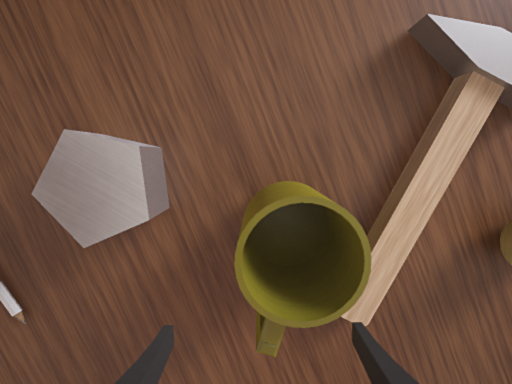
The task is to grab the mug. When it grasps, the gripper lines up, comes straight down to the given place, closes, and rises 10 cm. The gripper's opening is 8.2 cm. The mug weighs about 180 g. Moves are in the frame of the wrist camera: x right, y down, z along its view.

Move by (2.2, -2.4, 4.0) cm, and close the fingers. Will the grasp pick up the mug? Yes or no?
Yes
